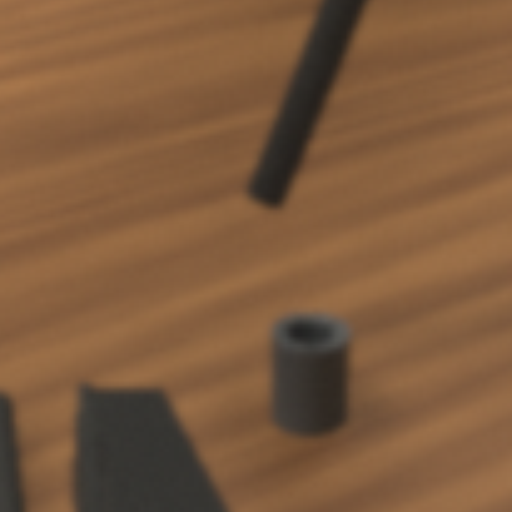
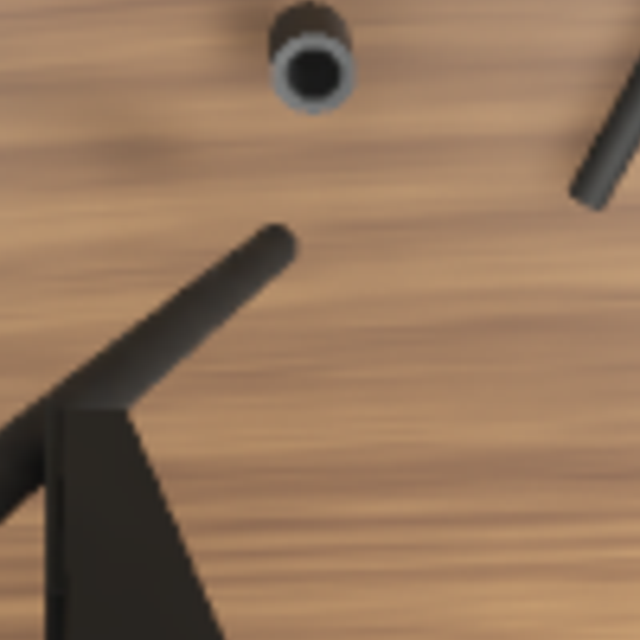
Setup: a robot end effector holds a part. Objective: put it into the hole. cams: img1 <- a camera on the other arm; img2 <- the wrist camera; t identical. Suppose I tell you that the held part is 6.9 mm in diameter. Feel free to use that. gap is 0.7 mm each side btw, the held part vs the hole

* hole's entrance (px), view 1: (310, 331)
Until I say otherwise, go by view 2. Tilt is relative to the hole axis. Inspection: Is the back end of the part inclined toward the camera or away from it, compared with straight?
The back end is inclined 15° toward the camera.
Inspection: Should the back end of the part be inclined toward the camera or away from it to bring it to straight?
The back end should be inclined 15° away from the camera.
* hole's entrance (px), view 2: (313, 74)
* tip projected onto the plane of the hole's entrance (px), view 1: (265, 268)
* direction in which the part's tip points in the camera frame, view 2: [0.34, -0.36, 0.87]
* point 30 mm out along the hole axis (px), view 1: (312, 158)
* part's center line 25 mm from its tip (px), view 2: (231, 282)
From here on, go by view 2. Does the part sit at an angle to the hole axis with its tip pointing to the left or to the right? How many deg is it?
14° right
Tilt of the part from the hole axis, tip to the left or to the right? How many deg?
14° right
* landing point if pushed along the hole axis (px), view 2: (274, 208)
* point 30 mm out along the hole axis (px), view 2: (322, 152)
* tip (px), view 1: (265, 197)
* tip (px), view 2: (275, 246)
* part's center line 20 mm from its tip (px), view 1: (306, 95)
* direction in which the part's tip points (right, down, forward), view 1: [-0.26, 0.72, 0.65]
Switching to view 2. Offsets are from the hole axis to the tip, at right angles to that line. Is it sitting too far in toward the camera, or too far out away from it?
Too far out away from it
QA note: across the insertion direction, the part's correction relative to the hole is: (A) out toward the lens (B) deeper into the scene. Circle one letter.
A
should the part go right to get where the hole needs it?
yes
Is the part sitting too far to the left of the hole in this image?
Yes
